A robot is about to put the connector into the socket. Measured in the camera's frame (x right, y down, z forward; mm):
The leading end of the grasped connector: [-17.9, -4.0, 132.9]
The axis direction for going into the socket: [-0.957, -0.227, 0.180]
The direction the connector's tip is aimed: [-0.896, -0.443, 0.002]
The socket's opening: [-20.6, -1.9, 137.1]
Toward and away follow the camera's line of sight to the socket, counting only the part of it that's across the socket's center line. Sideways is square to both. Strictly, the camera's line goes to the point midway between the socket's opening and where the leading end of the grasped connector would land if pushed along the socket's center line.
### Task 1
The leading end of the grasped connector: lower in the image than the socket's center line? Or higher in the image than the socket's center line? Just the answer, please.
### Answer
Higher
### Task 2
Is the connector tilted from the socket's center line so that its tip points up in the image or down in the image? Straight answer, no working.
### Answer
Up
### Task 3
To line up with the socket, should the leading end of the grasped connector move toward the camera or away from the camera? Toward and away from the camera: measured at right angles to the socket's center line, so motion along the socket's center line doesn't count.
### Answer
Away
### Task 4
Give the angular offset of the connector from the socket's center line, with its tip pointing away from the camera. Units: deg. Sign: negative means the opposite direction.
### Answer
-10
